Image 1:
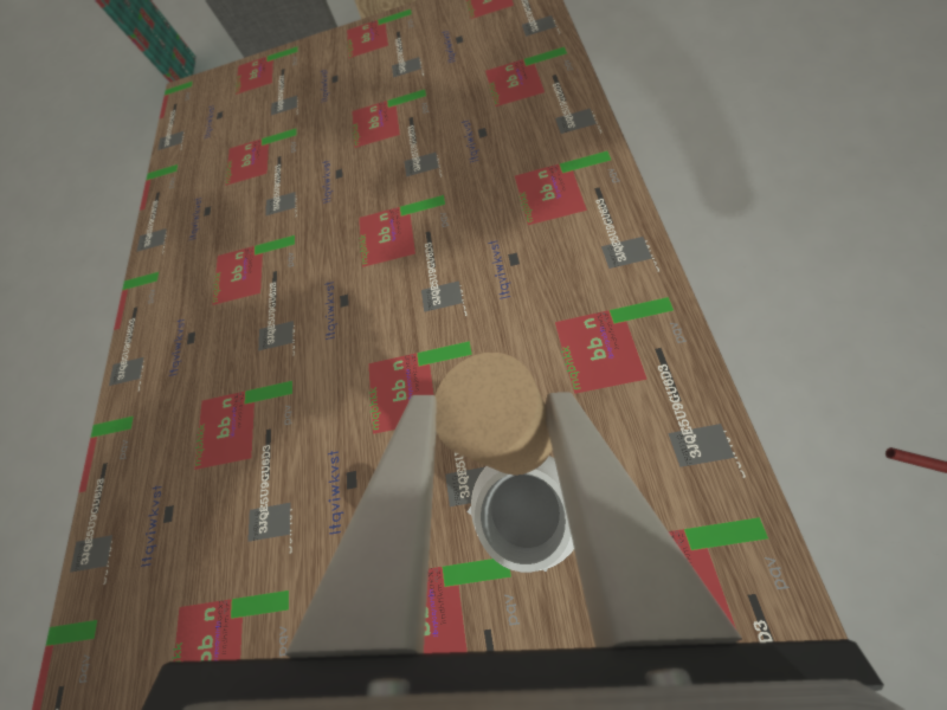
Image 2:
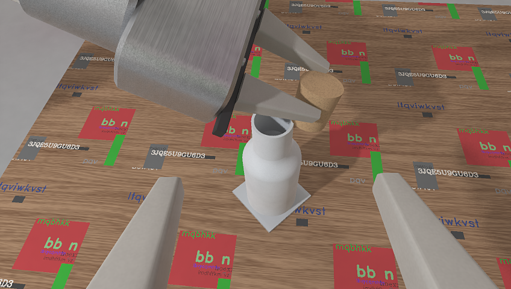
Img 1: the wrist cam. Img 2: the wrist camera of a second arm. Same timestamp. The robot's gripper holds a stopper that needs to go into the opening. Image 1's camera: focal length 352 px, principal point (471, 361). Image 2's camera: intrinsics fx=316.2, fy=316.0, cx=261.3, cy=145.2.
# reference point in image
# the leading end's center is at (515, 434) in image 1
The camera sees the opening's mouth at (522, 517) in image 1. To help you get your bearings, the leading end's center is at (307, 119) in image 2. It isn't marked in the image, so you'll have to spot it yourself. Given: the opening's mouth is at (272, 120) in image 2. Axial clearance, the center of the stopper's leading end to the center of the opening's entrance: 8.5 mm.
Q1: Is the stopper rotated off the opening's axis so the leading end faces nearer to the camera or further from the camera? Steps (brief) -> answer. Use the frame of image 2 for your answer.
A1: Leading end at (307, 119)
30 mm back along its center line: (321, 85)
If it were straight, that would be at (312, 90)
The difference has a component of 6.8 px further from the camera
At about 1.14 px/mm, that's 6.8 / 1.14 = 6.0 mm
Its rear end leans asin(6.0 / 30) = 12° that way, so its leading end points nearer to the camera
So: nearer

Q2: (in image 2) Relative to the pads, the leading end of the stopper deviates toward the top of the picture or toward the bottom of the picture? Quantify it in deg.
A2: down, 23°

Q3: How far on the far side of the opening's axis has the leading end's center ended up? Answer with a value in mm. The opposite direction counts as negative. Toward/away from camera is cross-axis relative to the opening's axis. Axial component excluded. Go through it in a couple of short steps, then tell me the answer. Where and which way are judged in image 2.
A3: Leading end at (307, 119), opening at (272, 120)
Gap along the axis ≈ 8.5 mm
Pushed straight in, it lands at (306, 126)
Its miss has a component of 3.2 px nearer to the camera
Scale that way ≈ 1.07 px/mm
Offset = 3.2 / 1.07 = 3.0 mm
So: -3.0

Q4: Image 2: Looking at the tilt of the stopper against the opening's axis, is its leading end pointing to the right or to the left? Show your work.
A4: Leading end at (307, 119)
30 mm back along its center line: (321, 85)
If it were straight, that would be at (312, 90)
The difference has a component of 8.9 px to the right
At about 1.58 px/mm, that's 8.9 / 1.58 = 5.6 mm
Its rear end leans asin(5.6 / 30) = 11° that way, so its leading end points to the left
So: left
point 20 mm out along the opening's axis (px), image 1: (519, 523)
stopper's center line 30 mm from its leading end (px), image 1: (483, 403)
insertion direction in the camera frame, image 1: [0.17, 0.32, 0.93]
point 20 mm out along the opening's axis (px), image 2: (272, 102)
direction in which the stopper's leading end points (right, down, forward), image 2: [-0.19, 0.68, 0.71]
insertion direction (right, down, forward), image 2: [0.02, 0.55, 0.83]
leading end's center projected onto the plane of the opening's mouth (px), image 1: (517, 437)

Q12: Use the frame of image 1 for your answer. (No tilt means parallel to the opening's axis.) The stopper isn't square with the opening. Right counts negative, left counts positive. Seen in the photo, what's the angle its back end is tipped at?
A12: 13°

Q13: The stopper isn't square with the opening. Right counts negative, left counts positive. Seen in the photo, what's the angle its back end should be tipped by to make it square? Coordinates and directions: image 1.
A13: -13°
